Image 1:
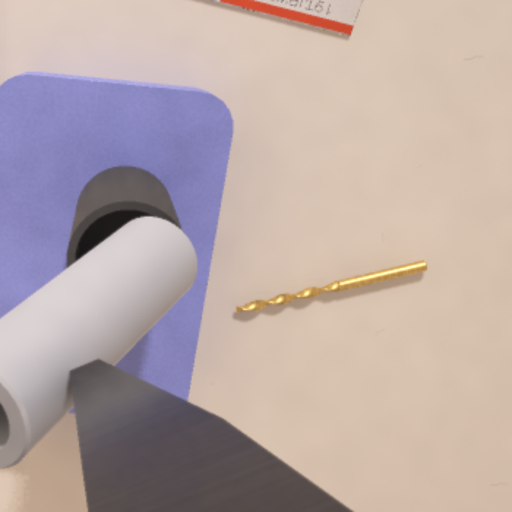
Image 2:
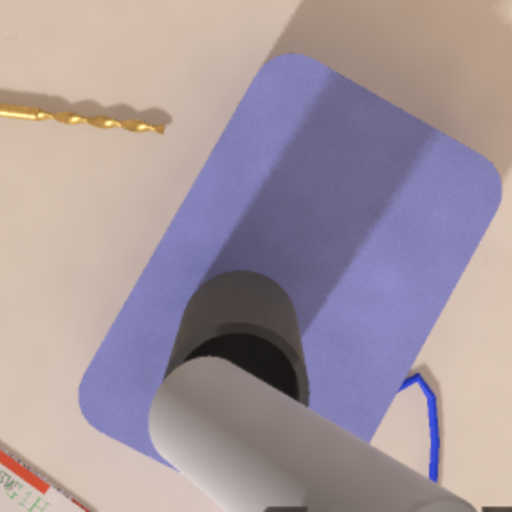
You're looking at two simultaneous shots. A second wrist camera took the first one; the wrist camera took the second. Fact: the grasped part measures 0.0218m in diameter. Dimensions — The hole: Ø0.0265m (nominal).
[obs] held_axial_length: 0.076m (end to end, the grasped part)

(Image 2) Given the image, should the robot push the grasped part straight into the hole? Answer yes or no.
No. Tilt the grasped part's rear end 27.7° left, pivoting on its leading end. Shift the grasped part 6.7 mm right. Then slide it straight in.
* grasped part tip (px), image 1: [154, 259]
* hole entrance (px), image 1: [127, 261]
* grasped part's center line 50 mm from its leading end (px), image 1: [50, 350]
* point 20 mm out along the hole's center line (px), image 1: [129, 283]
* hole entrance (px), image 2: [235, 396]
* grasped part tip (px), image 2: [200, 411]
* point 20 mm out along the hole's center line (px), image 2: [233, 428]
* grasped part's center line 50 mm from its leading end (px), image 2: [333, 505]
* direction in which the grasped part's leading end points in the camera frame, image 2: [-0.58, -0.04, 0.81]
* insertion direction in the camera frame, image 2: [-0.14, 0.00, 0.99]
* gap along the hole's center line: 8.6 mm
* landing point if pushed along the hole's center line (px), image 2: [202, 398]
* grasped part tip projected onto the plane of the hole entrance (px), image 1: [152, 250]
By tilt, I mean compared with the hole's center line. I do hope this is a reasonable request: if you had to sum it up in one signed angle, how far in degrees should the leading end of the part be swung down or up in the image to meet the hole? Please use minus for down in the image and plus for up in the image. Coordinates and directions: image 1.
-8.9°
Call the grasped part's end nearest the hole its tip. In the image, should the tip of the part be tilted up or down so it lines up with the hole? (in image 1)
down
